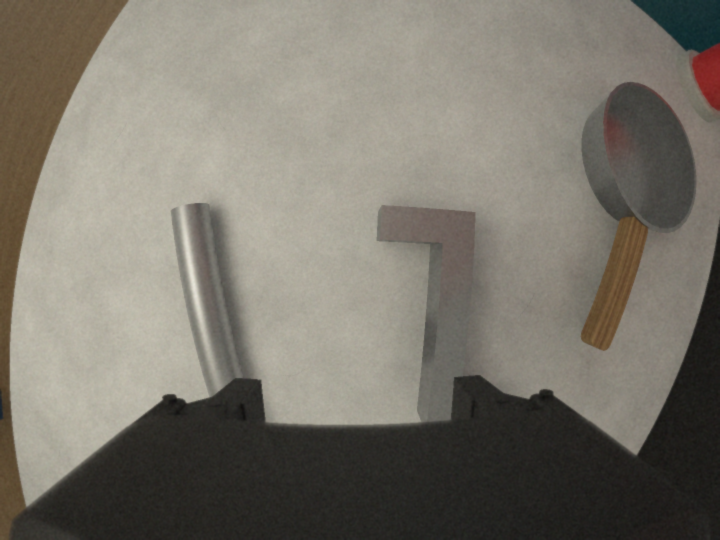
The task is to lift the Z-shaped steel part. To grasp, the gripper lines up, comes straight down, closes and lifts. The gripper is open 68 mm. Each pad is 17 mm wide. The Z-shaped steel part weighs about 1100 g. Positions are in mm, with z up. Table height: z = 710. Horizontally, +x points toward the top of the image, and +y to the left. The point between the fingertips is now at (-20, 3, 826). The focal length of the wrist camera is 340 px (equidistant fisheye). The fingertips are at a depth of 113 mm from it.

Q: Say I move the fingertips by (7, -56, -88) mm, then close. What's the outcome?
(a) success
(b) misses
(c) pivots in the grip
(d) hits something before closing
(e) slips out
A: a

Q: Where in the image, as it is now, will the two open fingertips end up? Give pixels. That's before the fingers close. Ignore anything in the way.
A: (393, 328) and (499, 323)

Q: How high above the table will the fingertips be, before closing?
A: 28 mm

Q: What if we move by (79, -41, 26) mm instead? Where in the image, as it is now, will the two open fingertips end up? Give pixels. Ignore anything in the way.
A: (385, 150) and (600, 169)

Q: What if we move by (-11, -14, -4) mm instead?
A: (305, 424) and (481, 416)

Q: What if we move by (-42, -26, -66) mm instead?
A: (342, 419) and (459, 413)

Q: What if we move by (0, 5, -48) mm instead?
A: (279, 360) and (417, 359)
